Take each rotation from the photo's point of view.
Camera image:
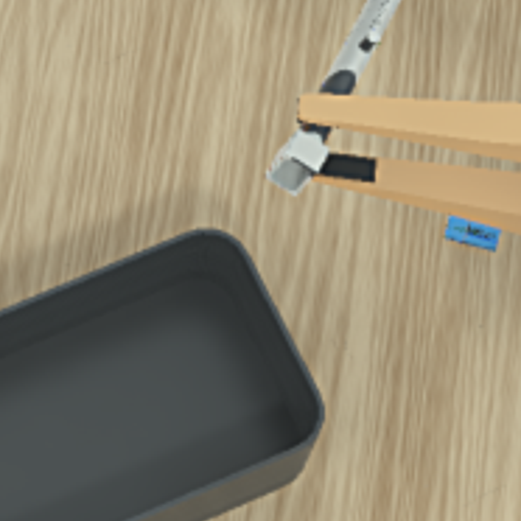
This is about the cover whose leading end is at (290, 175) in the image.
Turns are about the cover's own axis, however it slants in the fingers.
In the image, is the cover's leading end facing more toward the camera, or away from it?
toward
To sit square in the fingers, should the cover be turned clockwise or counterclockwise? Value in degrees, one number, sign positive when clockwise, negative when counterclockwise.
-14
